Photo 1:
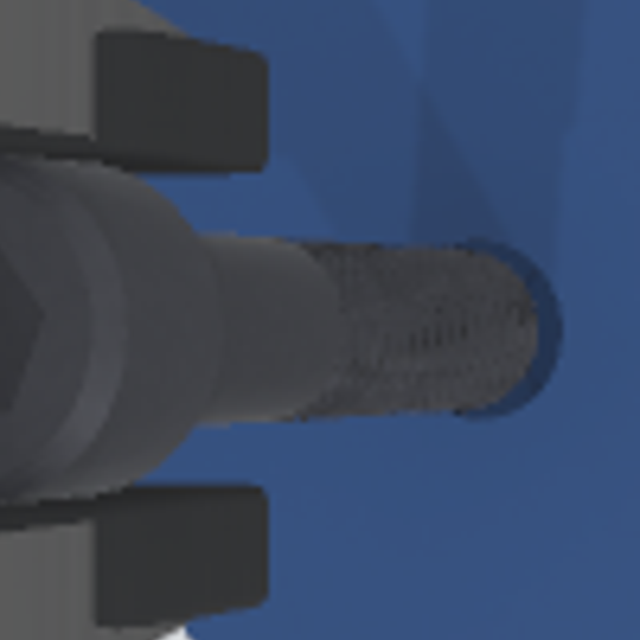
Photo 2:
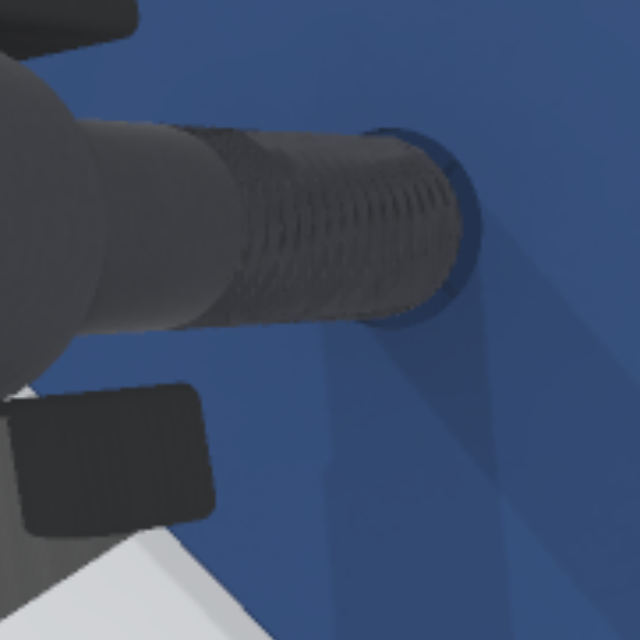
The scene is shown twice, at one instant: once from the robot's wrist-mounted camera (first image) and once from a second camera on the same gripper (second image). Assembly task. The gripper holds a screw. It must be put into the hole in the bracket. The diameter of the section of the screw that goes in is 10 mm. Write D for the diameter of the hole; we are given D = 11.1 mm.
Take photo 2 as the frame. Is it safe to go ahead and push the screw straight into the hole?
Yes. It's lined up and straight, so guide it straight in.
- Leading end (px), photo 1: (467, 330)
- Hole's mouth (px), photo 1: (479, 330)
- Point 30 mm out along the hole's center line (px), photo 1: (227, 330)
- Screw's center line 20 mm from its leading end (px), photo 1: (307, 329)
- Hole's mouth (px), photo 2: (389, 228)
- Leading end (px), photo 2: (382, 227)
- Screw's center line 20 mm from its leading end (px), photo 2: (201, 227)
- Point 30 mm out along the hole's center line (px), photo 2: (104, 226)
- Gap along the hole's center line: 1.3 mm
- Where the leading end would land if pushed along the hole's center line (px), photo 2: (392, 227)
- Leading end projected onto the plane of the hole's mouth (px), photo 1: (476, 330)
